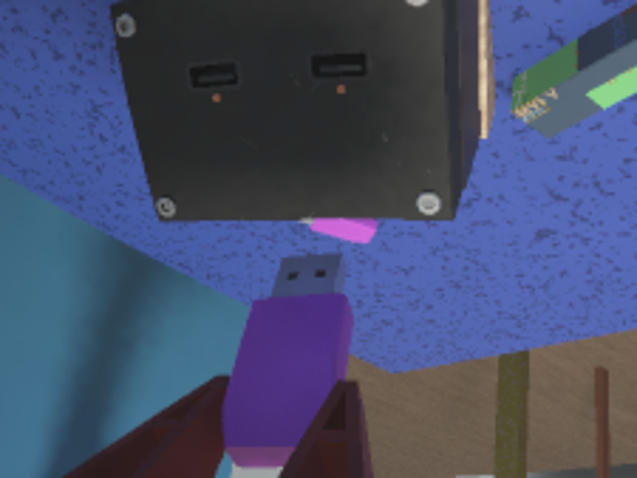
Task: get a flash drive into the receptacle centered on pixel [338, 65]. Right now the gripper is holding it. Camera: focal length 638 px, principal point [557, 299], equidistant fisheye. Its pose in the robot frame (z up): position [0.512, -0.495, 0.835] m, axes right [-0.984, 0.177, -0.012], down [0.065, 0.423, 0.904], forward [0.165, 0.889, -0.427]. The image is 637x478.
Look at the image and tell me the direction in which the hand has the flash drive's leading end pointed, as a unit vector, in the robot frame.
[0.17, 0.31, -0.94]

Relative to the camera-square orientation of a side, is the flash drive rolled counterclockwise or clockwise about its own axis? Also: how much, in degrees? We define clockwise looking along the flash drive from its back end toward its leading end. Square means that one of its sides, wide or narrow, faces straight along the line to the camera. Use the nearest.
25° counterclockwise

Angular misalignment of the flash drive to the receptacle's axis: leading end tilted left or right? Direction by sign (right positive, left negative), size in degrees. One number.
-6

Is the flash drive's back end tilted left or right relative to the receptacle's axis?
Right

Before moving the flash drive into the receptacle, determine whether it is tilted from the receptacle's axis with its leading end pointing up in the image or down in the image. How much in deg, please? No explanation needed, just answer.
9° up

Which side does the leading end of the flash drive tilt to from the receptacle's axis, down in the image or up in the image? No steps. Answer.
Up

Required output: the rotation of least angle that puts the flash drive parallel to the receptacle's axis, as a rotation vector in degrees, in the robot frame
[10, 3, 3]

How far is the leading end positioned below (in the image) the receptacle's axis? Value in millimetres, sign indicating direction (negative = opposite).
27.9

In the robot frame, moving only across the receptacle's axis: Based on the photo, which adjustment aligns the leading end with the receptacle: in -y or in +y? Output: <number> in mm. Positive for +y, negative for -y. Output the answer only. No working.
-24.4

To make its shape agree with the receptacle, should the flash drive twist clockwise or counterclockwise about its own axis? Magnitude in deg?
2° clockwise

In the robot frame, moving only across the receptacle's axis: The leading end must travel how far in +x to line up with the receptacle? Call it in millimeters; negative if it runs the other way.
-2.5

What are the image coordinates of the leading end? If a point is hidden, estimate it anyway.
[314, 262]

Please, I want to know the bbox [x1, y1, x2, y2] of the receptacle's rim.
[310, 52, 367, 78]

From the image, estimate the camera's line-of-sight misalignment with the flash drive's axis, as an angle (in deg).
43

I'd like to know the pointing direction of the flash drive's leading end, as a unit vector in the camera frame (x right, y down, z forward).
[-0.10, -0.71, 0.70]

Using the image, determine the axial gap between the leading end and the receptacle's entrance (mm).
35.5

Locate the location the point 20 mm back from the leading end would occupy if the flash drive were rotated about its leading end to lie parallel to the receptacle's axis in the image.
[279, 329]

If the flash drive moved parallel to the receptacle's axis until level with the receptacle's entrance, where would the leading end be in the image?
[362, 180]
